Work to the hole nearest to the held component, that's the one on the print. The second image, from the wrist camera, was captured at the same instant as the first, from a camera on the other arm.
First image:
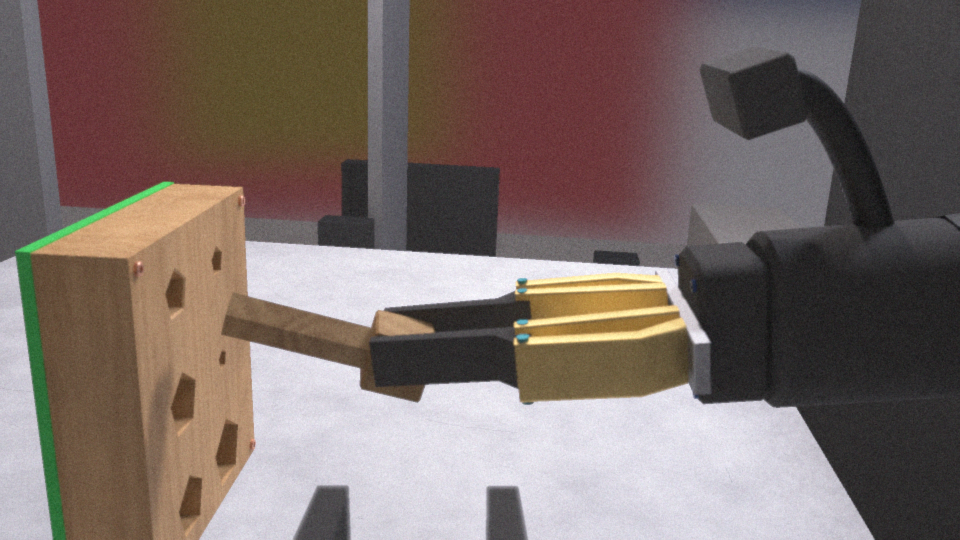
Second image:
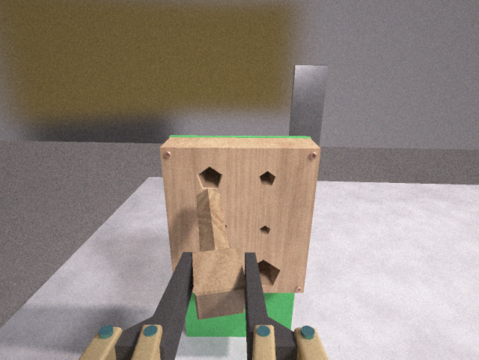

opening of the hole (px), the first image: [176, 293]
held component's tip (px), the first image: [227, 312]
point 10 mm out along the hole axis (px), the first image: [201, 294]
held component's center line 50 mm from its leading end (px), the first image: [351, 343]
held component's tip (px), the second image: [208, 197]
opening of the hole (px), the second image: [209, 178]
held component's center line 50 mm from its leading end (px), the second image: [214, 253]
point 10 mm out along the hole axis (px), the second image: [208, 183]
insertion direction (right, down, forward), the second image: [0.00, -0.37, 0.93]
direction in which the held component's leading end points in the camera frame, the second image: [-0.17, -0.61, 0.78]
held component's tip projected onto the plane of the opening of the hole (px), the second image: [210, 187]
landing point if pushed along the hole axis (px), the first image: [178, 310]
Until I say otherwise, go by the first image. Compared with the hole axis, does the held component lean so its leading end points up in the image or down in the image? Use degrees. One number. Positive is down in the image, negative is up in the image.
-12
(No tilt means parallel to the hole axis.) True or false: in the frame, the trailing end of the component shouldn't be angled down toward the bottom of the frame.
True
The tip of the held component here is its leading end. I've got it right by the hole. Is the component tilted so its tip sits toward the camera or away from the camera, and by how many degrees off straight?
Tip toward the camera, 15°
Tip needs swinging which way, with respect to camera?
Away from the camera.
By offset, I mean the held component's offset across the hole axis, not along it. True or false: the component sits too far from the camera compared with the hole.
True
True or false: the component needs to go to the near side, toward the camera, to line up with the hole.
True
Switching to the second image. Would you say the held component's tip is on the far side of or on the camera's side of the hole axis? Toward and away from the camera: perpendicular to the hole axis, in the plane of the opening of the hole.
far side
